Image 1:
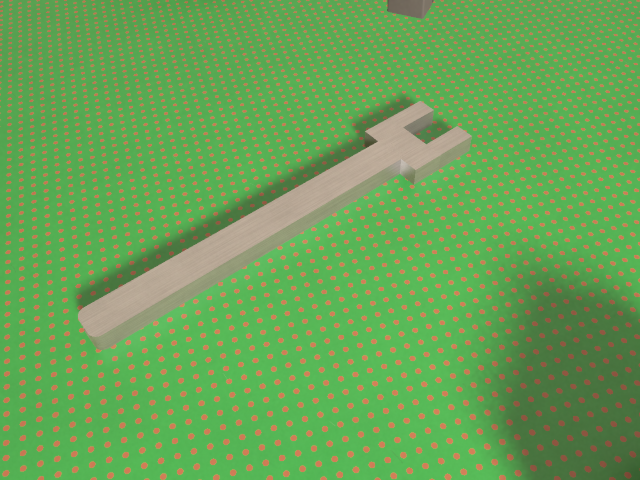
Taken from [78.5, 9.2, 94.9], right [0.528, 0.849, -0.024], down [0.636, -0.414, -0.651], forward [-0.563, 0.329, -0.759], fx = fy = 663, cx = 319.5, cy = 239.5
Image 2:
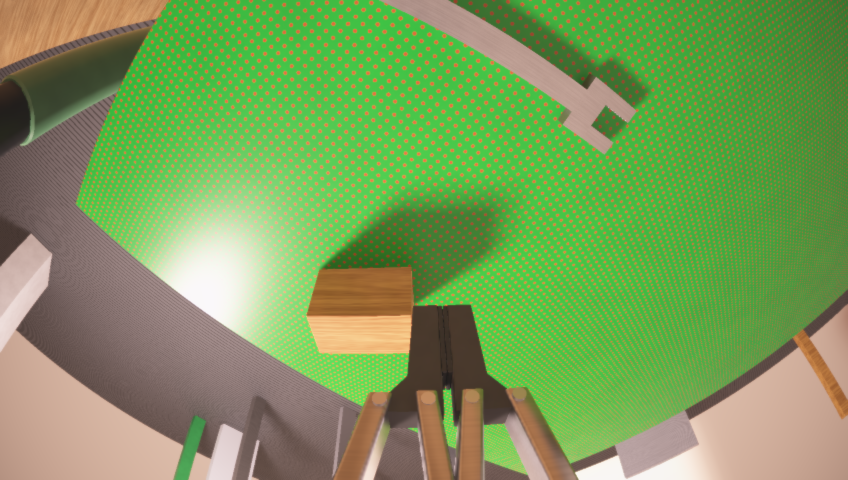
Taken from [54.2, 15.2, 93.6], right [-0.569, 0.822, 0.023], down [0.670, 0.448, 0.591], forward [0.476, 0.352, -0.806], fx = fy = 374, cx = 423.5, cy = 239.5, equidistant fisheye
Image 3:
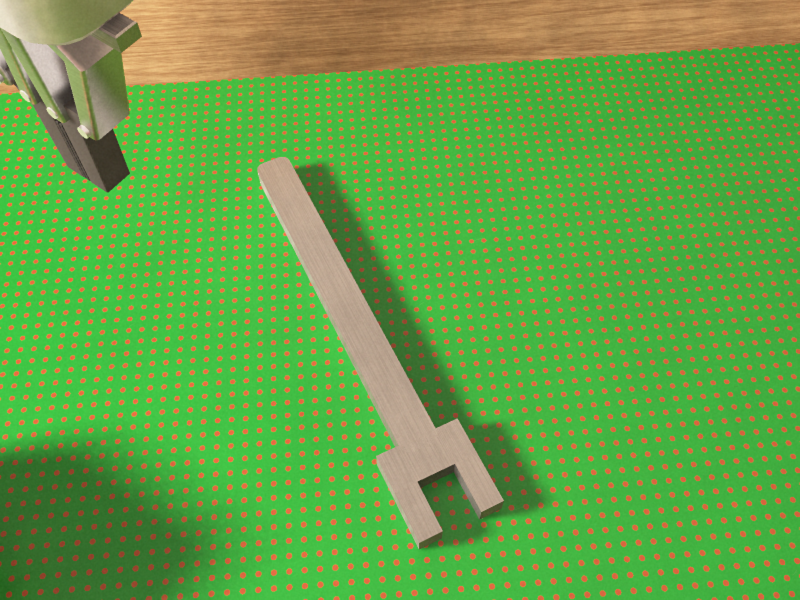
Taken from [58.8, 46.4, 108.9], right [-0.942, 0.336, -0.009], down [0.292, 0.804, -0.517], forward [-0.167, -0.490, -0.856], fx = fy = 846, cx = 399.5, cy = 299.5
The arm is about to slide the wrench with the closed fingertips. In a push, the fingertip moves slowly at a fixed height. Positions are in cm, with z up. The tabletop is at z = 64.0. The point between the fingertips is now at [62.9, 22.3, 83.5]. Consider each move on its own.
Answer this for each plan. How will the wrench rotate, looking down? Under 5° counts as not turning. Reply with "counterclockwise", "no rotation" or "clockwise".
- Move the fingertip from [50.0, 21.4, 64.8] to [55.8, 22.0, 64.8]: counterclockwise
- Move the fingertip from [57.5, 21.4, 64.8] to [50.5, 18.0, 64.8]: clockwise
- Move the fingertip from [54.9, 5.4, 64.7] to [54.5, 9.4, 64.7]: no rotation
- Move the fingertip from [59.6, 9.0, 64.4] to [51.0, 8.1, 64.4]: clockwise
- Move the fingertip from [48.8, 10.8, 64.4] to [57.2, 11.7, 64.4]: counterclockwise
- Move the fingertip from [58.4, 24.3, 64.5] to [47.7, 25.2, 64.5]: counterclockwise
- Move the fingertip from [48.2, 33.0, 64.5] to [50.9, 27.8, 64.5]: no rotation
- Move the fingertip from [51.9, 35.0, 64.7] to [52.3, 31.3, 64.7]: no rotation
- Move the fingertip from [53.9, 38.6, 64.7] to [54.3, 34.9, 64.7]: no rotation
